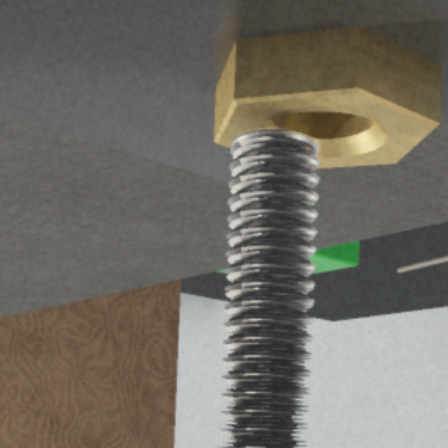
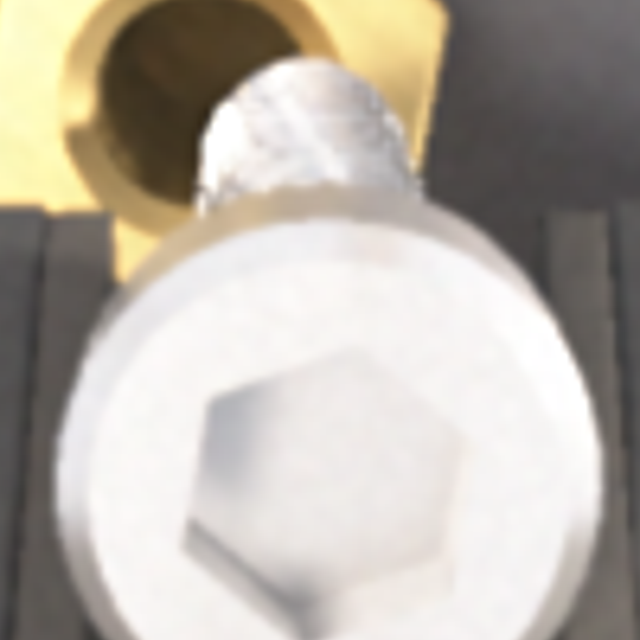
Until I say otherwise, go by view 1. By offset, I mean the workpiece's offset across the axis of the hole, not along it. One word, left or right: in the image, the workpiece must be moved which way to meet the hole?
right
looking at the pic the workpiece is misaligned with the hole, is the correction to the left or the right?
to the right
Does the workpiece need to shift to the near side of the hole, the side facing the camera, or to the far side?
far
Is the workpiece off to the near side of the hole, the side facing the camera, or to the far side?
near
